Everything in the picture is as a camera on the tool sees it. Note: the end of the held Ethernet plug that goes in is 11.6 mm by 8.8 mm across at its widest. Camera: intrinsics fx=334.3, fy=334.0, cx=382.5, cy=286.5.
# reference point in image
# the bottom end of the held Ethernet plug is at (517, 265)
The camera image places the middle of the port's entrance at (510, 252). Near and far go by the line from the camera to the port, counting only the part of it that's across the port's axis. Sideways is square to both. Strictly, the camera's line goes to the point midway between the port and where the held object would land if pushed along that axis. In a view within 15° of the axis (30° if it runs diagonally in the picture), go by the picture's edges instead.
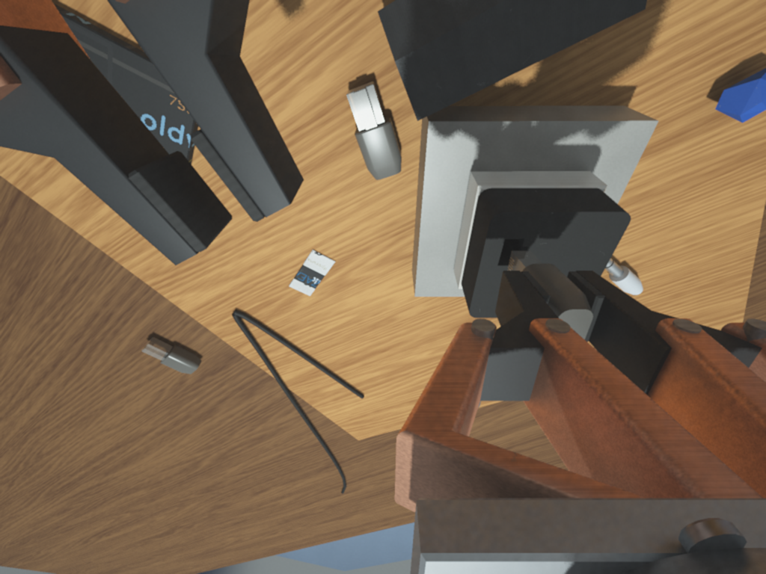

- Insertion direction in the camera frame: [0.00, -0.65, 0.76]
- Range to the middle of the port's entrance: 13.4 cm
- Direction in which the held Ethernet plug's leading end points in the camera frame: [-0.02, -0.50, 0.86]
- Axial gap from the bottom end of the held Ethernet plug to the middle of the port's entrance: 7.8 mm
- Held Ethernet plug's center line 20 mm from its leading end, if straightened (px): (537, 304)
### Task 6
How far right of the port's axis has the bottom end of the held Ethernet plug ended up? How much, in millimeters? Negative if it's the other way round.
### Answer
0.1
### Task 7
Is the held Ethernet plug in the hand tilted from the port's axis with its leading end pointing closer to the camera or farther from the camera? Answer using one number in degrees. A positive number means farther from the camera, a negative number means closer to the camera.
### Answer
8
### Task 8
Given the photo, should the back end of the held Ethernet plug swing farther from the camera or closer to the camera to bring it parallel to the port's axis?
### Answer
Farther
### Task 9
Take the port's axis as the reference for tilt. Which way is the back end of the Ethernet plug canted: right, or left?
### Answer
It's canted right.
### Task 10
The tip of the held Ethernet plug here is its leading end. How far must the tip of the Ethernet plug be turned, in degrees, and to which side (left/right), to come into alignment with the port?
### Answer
7 degrees, right
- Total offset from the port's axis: 0.1 mm
